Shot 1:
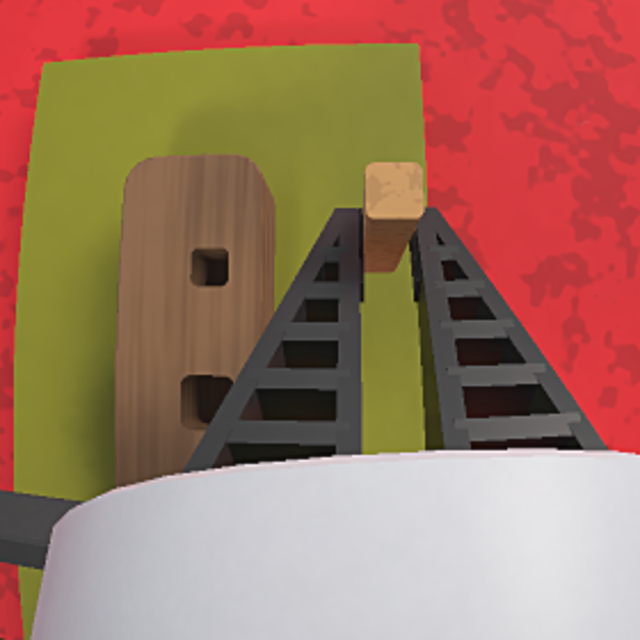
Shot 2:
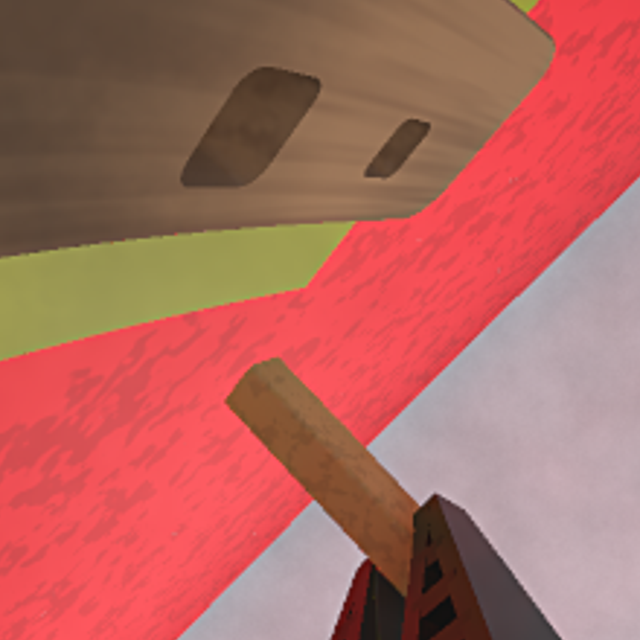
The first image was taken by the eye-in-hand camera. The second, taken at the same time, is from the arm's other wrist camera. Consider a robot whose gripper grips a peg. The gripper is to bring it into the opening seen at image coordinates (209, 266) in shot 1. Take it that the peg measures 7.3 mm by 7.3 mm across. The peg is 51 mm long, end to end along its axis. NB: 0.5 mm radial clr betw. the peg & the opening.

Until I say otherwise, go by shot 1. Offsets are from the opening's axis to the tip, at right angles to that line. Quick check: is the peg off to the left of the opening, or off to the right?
It's off to the right.

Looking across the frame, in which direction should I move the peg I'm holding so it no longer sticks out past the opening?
To the left.

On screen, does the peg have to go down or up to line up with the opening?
Down
